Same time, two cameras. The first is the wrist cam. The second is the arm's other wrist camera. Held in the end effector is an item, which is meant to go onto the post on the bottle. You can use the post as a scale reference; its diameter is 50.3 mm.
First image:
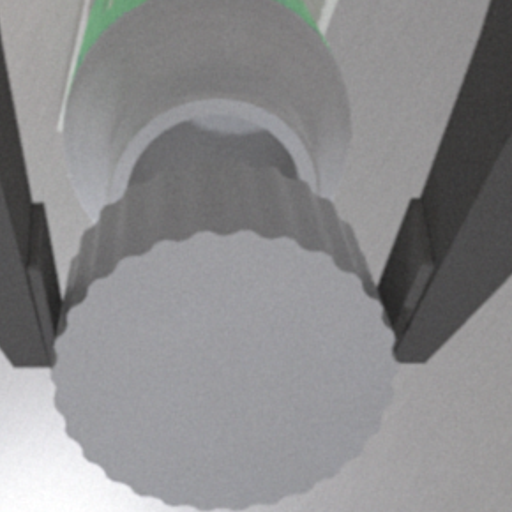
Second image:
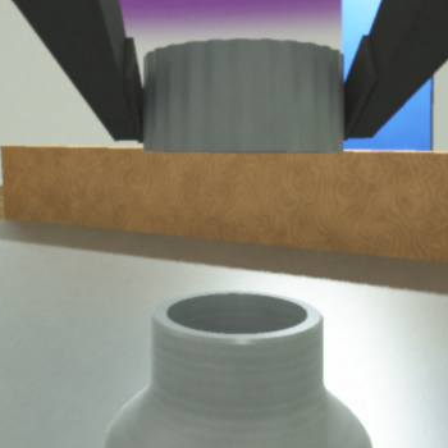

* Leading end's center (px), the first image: [216, 303]
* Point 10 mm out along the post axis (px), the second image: [236, 277]
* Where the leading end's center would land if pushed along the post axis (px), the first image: [206, 202]
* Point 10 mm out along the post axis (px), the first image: [215, 220]
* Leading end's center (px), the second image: [242, 152]
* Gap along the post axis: 46.6 mm
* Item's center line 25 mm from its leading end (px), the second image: [242, 66]
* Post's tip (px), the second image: [236, 311]
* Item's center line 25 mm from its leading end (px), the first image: [222, 379]
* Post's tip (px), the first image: [213, 201]
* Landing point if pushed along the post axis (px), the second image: [242, 311]
